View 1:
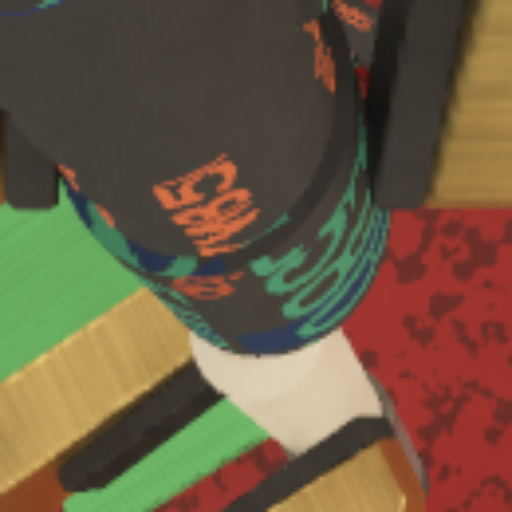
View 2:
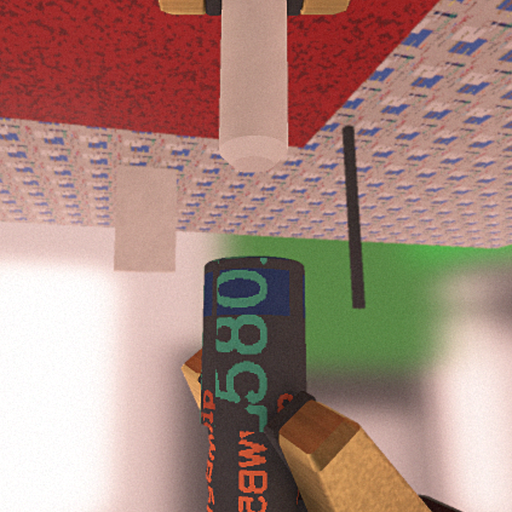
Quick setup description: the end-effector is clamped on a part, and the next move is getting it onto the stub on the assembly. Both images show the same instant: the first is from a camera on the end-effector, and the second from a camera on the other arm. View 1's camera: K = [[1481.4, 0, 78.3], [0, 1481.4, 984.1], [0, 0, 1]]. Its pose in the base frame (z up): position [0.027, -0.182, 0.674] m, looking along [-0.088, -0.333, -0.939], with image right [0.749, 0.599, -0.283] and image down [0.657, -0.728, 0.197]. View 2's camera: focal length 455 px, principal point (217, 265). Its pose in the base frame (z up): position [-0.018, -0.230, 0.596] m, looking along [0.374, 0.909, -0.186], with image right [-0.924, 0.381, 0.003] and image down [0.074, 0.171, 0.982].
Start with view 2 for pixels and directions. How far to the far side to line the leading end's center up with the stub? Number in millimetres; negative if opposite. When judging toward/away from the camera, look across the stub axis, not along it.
-3.7
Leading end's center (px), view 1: (270, 231)
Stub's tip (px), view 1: (253, 322)
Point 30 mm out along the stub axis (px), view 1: (146, 191)
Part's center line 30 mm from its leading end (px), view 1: (147, 22)
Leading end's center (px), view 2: (254, 265)
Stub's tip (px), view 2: (253, 164)
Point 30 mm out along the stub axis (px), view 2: (251, 403)
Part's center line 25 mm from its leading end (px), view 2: (253, 465)
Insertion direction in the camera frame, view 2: [0.02, -0.98, 0.19]
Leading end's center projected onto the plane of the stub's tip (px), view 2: (254, 175)
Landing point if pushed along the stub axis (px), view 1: (300, 282)
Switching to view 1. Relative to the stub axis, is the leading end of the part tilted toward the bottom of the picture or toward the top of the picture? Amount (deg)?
0°
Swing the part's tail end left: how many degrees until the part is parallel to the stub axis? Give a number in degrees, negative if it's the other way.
0
